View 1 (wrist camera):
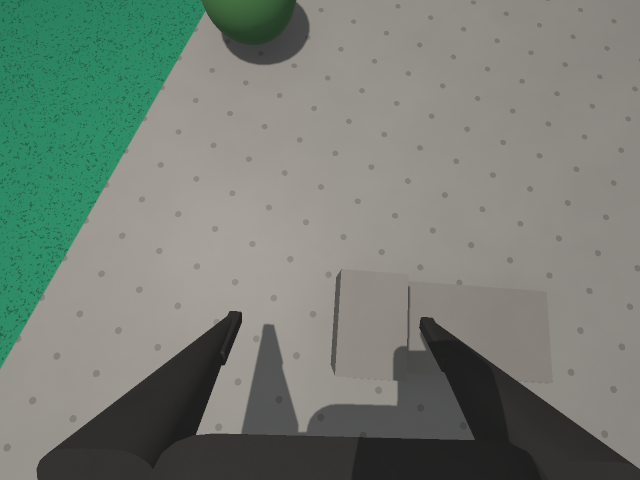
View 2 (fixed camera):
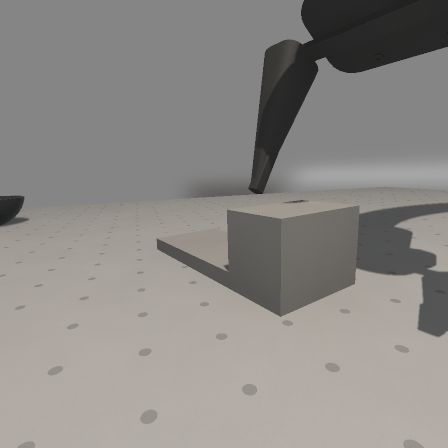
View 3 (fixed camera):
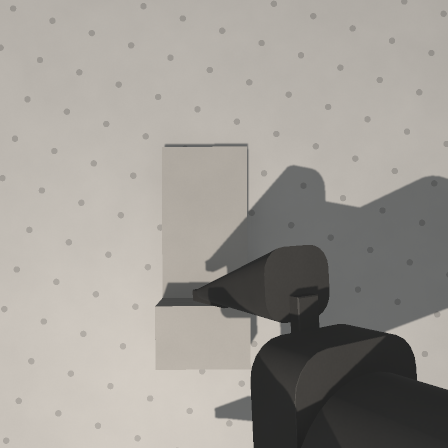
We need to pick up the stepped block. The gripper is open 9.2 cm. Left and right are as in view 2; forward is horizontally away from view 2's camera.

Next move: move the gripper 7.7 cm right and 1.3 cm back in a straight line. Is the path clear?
Yes
